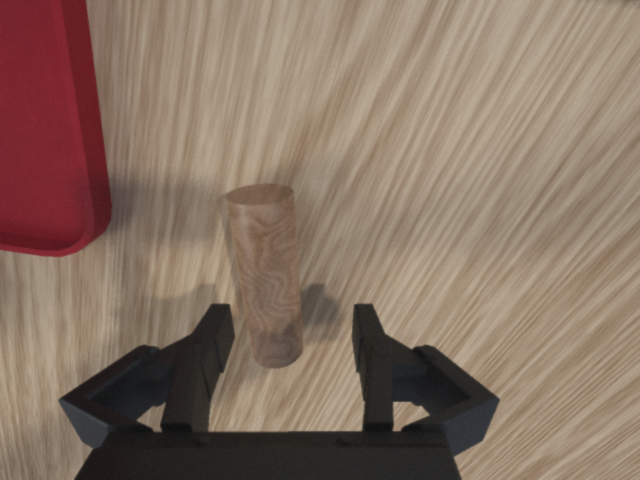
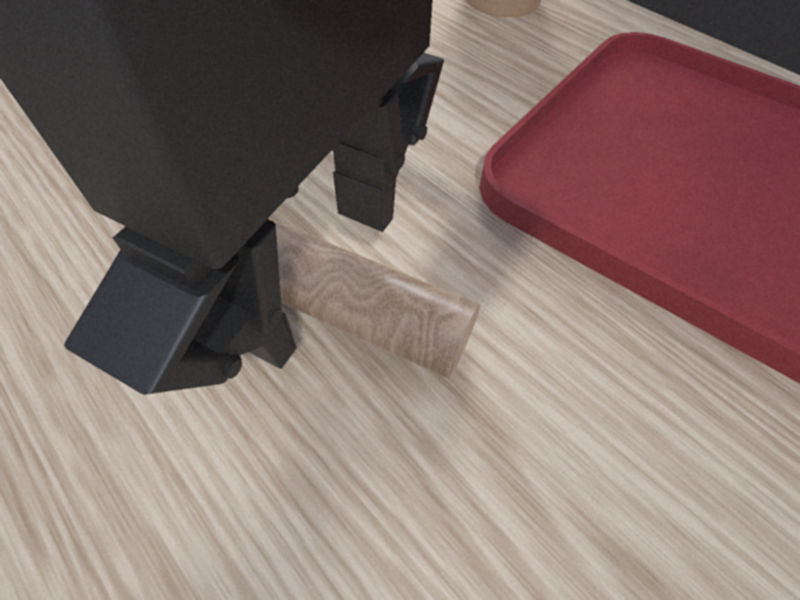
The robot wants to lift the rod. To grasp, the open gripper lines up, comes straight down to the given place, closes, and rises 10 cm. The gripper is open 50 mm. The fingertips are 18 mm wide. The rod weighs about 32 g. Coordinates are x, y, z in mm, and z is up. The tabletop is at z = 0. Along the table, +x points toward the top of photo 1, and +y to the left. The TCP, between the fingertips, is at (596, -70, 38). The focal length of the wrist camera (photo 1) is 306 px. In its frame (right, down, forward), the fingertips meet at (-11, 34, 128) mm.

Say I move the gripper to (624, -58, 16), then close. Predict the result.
It's held firmly, and lifts cleanly.

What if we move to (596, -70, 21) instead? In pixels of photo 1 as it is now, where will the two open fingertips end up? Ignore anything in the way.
(241, 295) and (348, 295)

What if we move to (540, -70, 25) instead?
(252, 385) and (345, 385)

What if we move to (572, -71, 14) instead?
(253, 325) and (348, 325)
